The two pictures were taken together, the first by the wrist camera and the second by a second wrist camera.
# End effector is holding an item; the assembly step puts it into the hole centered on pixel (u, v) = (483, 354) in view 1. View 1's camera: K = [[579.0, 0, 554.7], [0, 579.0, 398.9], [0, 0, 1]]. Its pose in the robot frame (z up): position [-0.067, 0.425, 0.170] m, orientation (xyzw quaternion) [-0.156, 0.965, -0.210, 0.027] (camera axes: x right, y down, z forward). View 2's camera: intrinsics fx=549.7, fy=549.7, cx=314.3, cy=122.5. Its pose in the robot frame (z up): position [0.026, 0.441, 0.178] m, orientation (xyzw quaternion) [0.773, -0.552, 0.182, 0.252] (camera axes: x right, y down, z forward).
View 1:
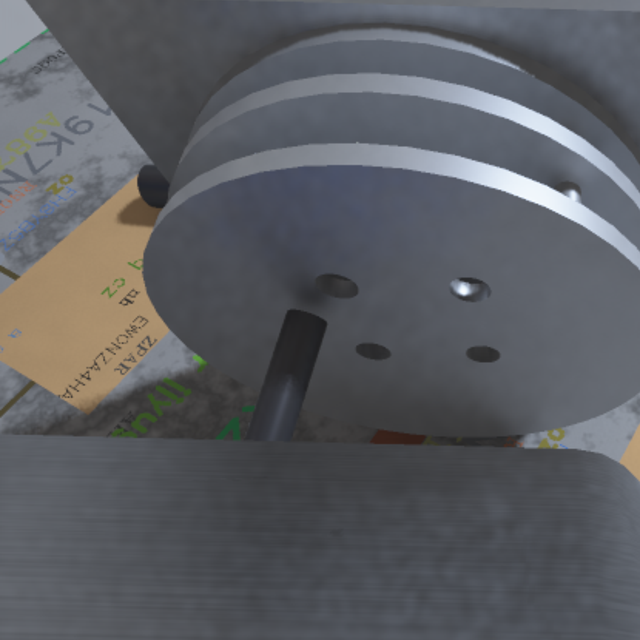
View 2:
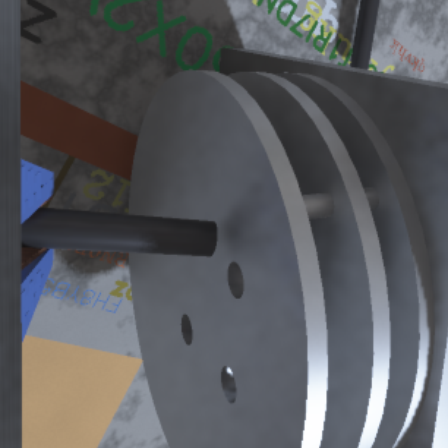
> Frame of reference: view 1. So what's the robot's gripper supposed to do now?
Tilt the item's back end 6.1° to the right and 11.2° nearer to the camera, pivoting on its leading end. Move the item 36 mm to the right and 8 mm further from the camera. Then slide it straight in.
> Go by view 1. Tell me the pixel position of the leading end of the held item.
(307, 318)
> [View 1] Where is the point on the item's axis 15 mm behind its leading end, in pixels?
(283, 391)
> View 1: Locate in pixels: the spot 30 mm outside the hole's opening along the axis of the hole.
(472, 484)
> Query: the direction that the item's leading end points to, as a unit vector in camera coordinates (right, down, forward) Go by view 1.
[0.18, -0.95, 0.26]
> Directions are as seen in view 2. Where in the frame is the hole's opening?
(186, 329)
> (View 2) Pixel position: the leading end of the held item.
(211, 238)
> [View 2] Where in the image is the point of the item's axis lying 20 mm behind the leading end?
(115, 232)
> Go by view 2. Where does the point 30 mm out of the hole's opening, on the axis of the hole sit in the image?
(59, 361)
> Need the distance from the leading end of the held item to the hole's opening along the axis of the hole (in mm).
3
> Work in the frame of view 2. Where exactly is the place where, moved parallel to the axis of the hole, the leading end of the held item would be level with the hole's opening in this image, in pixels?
(224, 236)
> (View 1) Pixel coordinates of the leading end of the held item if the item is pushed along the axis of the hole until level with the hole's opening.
(310, 305)
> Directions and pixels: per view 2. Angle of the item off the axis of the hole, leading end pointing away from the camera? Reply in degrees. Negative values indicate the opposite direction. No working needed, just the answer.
-3.4
